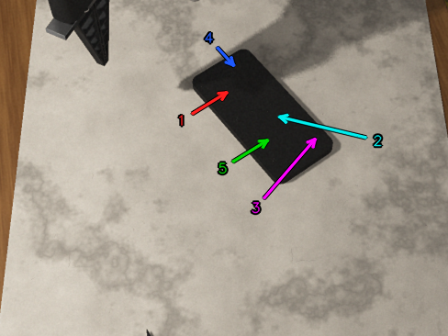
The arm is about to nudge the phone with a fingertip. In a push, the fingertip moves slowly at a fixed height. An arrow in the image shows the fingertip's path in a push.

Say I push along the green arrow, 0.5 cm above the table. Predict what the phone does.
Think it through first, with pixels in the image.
The push goes from [233, 161] to [267, 140].
In the image, it goes mostly right.
The center of mass is at [261, 113].
The push's line passes below the center of mass.
Pushing right, below the center of mass, turns it counterclockwise.
Answer: It slides, and turns counterclockwise by about 15° (seen from above).
